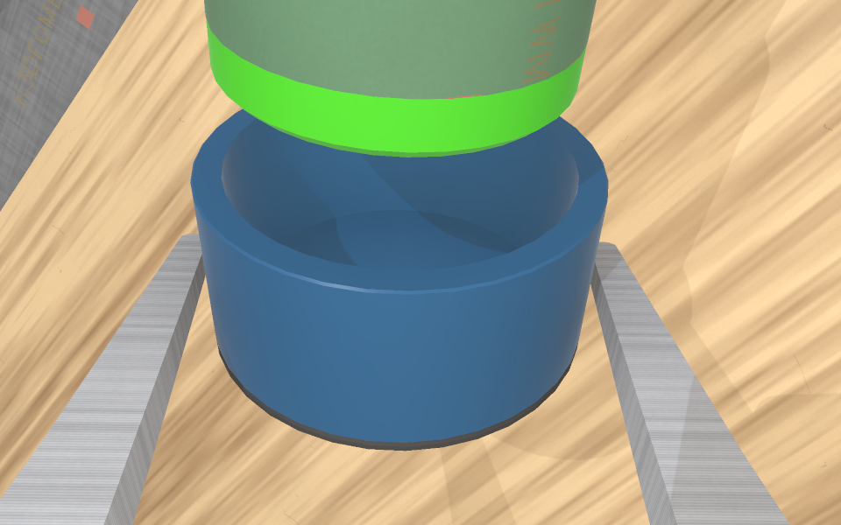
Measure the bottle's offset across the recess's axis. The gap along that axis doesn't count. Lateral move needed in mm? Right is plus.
1.2 mm
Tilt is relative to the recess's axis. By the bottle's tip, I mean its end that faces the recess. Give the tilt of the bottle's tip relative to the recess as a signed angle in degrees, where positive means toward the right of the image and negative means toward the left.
-2°
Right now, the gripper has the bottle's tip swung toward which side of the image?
Left
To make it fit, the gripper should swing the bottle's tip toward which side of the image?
Right
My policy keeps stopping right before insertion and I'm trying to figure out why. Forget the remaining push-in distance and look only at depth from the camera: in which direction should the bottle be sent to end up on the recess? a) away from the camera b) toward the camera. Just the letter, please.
a
